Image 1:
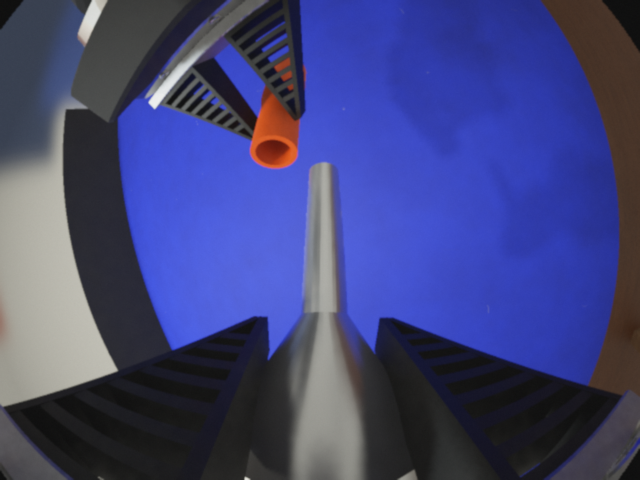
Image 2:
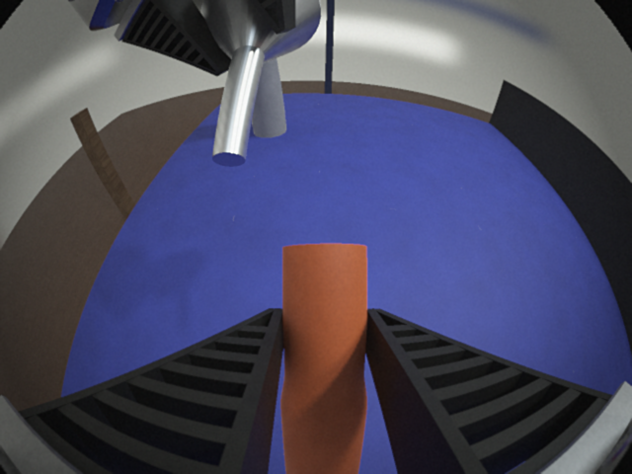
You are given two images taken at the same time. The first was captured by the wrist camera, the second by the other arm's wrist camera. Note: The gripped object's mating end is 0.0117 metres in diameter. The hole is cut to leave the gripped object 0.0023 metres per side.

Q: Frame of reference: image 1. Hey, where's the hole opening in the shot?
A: (273, 153)

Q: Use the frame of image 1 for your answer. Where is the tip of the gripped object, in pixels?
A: (323, 172)

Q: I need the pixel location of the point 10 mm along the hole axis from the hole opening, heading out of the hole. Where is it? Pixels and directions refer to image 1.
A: (271, 170)

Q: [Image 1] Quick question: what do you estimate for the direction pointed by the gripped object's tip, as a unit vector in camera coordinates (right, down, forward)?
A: [0.01, -0.94, 0.35]

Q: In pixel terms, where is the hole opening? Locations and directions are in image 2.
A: (324, 247)

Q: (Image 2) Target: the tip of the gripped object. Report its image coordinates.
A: (228, 159)

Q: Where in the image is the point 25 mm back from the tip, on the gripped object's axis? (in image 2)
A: (240, 92)

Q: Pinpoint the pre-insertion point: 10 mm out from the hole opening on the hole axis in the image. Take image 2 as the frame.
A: (323, 208)

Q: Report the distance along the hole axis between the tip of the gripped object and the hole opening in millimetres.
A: 24 mm

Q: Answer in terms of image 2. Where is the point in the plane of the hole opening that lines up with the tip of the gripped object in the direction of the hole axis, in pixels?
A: (222, 247)

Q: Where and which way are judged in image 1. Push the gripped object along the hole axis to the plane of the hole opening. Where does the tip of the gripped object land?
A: (322, 125)

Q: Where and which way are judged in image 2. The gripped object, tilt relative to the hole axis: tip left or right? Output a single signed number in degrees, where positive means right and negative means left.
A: -1

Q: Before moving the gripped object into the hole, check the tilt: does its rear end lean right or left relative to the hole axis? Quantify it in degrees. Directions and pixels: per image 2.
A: 1 deg right

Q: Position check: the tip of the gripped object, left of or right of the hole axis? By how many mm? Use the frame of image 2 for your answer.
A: 26 mm left

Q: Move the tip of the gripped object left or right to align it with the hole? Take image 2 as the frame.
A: Right

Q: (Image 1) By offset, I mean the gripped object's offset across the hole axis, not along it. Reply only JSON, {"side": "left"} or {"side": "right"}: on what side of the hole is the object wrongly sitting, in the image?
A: {"side": "right"}
